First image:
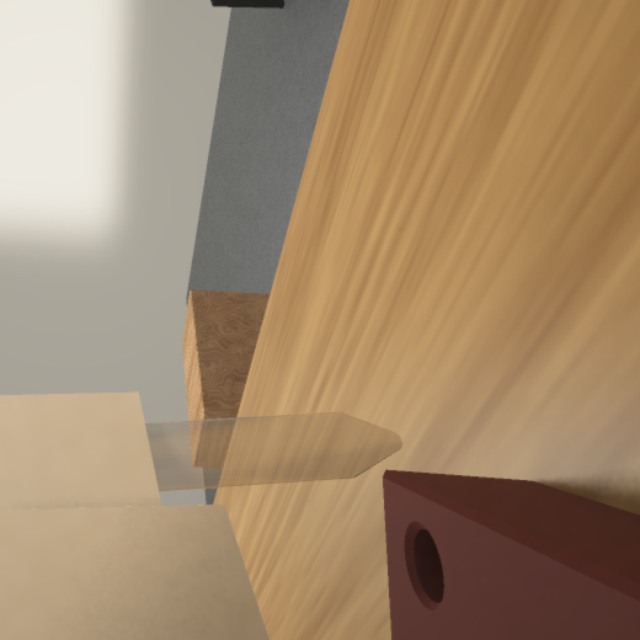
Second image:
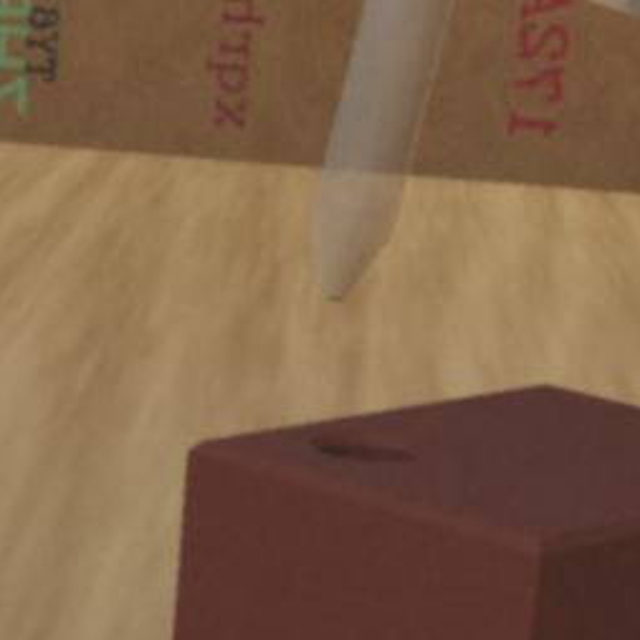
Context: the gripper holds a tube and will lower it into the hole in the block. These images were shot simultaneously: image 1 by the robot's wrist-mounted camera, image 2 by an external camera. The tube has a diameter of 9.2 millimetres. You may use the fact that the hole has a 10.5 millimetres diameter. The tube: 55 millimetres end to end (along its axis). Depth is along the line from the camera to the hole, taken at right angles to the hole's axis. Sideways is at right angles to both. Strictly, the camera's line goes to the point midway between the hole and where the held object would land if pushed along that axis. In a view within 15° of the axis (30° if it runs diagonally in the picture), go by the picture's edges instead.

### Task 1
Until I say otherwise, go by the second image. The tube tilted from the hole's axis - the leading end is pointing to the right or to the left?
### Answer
left
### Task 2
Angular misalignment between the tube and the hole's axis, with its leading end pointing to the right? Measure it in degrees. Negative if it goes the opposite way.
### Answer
-9
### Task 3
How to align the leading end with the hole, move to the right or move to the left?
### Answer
right
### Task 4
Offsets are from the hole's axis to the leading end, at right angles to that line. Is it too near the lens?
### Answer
No
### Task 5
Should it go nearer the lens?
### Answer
Yes
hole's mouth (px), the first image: (422, 564)
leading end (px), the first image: (397, 440)
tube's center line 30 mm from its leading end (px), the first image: (199, 453)
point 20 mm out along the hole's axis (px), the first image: (300, 553)
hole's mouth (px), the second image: (368, 446)
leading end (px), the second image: (332, 299)
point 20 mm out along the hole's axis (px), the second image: (388, 255)
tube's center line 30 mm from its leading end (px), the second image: (401, 32)
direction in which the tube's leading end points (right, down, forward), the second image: [-0.22, 0.93, 0.31]
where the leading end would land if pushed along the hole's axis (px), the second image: (324, 389)
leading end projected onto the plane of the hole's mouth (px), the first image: (470, 446)
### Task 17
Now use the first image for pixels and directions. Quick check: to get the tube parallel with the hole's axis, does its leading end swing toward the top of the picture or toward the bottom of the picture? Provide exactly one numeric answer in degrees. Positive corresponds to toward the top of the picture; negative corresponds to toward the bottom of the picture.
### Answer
-7
